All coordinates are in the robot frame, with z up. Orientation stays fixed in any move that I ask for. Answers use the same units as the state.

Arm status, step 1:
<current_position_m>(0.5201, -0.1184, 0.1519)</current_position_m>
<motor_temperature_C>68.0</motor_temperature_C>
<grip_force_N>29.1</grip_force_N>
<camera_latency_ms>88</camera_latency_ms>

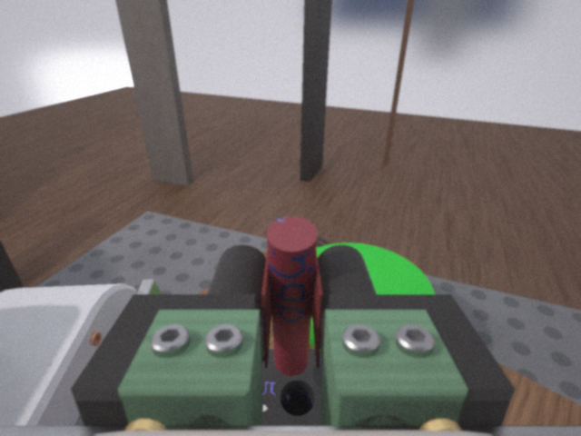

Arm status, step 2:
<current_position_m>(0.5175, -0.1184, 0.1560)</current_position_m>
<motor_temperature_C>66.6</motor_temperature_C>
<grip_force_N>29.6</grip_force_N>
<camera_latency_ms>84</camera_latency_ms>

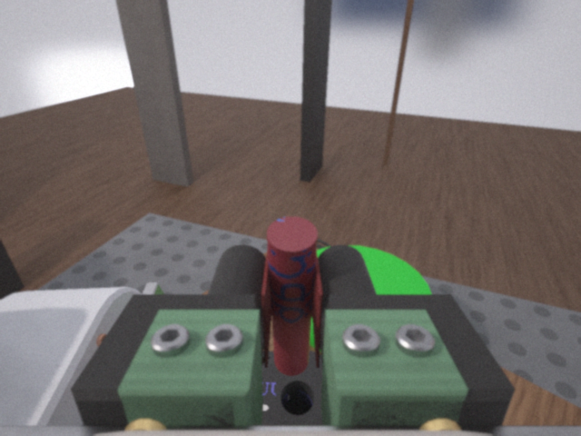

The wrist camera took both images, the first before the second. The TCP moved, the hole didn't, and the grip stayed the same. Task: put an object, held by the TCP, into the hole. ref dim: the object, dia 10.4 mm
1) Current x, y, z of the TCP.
(0.5175, -0.1184, 0.1560)
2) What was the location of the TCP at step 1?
(0.5201, -0.1184, 0.1519)
